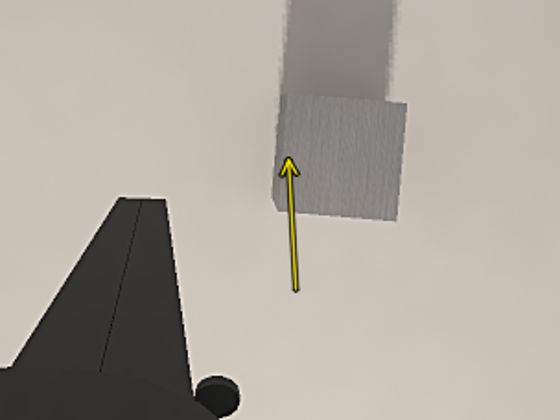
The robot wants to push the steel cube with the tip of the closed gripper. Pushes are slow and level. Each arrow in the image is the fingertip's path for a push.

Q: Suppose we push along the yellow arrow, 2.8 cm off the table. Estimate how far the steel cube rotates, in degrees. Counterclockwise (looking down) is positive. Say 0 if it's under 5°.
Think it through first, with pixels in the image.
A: The push goes from [295, 289] to [288, 159].
In the image, it goes mostly up.
The center of mass is at [334, 153]. Projected to the push's height, it's at [338, 155].
The push's line passes left of the center of mass.
Pushing up, left of the center of mass, turns it clockwise.
Answer: -29
